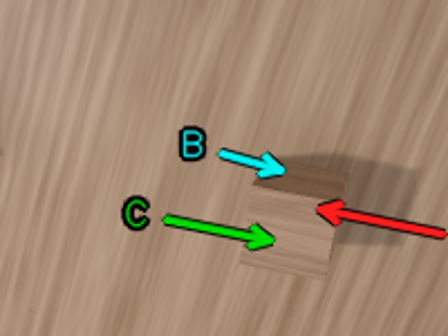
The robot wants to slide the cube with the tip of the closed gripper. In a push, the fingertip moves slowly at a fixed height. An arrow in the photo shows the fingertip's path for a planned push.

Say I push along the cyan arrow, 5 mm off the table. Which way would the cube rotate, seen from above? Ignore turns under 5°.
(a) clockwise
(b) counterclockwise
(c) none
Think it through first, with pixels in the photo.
The push goes from (222, 153) to (280, 170).
In the photo, it goes mostly right.
The center of mass is at (296, 216). Projected to the push's height, it's at (301, 206).
The push's line passes above the center of mass.
Pushing right, above the center of mass, turns it clockwise.
Answer: a
